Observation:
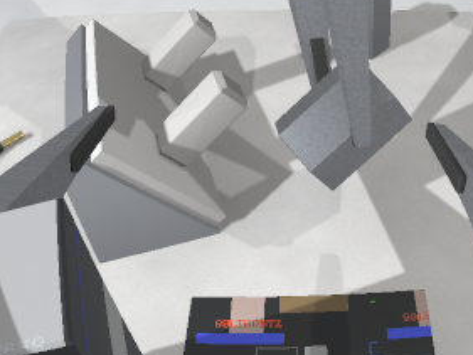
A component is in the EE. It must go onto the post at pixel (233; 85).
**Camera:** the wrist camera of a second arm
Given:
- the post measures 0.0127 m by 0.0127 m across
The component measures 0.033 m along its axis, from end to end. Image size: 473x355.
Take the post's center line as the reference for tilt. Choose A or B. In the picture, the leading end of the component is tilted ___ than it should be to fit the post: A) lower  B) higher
B
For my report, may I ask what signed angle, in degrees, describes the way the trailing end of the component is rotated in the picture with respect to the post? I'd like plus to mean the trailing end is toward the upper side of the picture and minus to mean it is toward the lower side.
-2°
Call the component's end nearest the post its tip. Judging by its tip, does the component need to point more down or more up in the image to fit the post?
down
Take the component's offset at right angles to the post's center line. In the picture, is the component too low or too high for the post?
It's too low in the picture.
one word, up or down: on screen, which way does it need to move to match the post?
up
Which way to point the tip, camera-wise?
Away from the camera.
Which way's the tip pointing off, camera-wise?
Toward the camera.
